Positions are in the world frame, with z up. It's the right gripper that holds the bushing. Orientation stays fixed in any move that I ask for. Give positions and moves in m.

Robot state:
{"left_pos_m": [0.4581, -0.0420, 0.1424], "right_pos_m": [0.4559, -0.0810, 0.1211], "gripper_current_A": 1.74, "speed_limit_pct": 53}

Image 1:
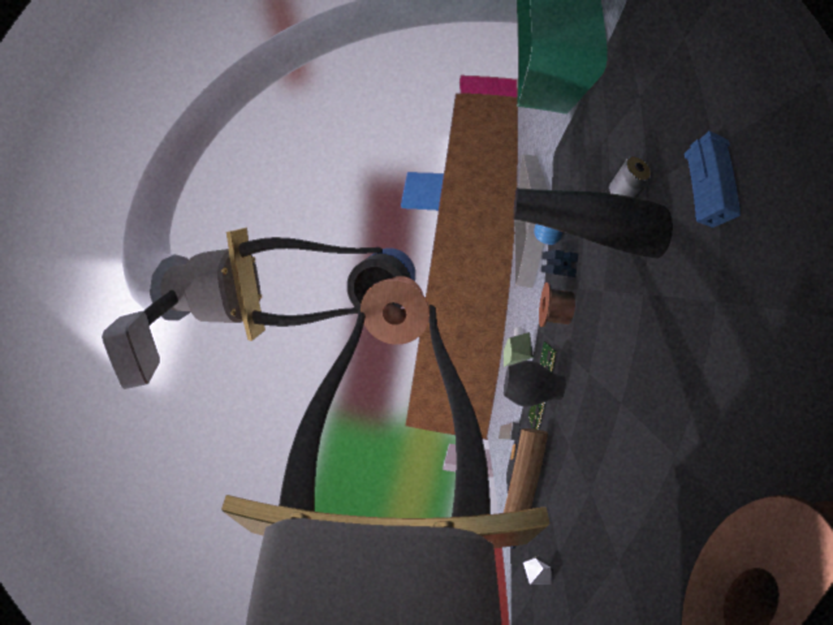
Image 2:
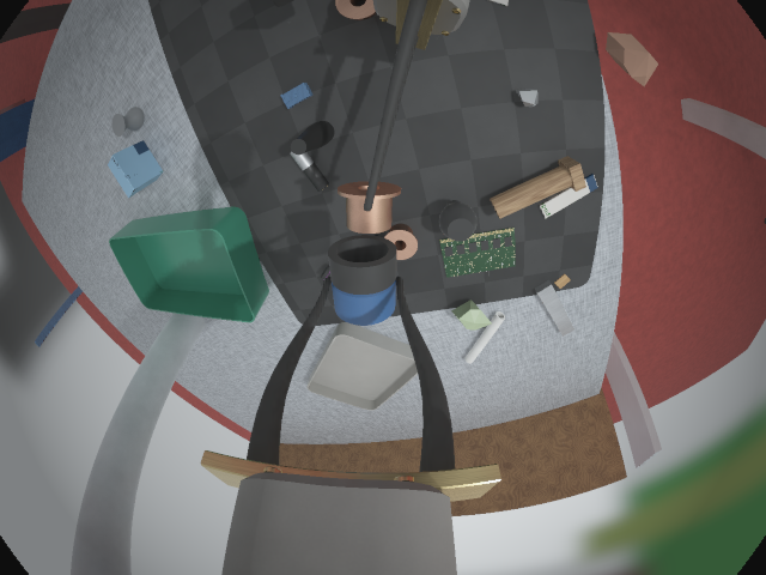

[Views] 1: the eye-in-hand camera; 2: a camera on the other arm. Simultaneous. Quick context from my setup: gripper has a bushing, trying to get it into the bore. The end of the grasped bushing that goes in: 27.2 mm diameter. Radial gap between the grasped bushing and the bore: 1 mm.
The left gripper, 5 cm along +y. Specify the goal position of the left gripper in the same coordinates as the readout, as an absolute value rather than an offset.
[0.4581, 0.0080, 0.1424]
